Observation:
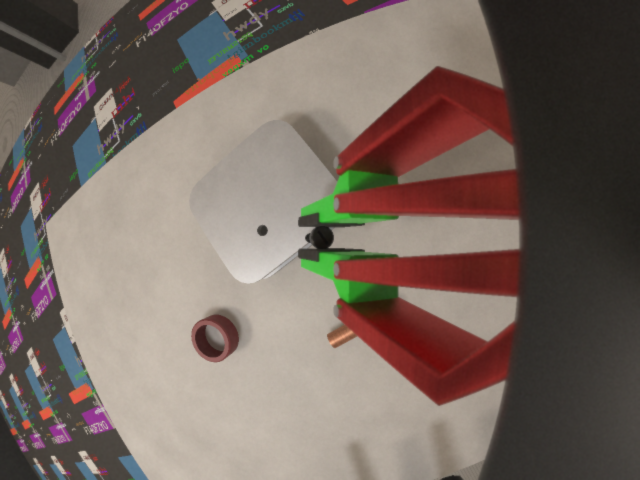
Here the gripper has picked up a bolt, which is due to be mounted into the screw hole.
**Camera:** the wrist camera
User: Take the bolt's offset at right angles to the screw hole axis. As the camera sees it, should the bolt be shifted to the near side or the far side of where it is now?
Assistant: the far side
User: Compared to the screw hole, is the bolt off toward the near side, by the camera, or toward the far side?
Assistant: Toward the near side, 31.9 mm.
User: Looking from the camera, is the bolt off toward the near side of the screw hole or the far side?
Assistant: Near side
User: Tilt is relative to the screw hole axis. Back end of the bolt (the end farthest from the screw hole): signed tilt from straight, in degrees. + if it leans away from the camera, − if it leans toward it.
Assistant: -22°
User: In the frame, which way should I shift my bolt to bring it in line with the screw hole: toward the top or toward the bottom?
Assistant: top
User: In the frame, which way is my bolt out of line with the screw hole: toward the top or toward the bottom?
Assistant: bottom
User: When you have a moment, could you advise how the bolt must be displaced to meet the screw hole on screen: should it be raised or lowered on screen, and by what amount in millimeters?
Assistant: Raised, 2.5 mm
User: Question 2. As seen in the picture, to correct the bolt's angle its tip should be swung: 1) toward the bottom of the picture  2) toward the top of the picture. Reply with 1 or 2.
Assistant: 2
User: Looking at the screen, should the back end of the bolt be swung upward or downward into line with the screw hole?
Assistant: downward
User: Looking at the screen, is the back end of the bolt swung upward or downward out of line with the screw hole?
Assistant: upward
